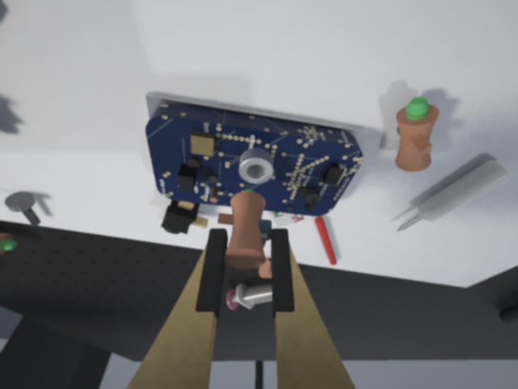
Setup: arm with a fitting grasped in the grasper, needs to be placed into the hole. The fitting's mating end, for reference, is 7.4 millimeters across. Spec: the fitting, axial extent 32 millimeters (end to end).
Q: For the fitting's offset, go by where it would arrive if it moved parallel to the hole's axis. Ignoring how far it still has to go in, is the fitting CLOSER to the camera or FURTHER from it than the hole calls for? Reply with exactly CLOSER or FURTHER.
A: FURTHER
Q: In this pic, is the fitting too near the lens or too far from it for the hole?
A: Too far
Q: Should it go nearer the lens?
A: Yes
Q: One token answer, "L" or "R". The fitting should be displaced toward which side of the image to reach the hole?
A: R
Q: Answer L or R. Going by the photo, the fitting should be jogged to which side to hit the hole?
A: R
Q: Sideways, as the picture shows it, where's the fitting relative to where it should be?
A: Too far left
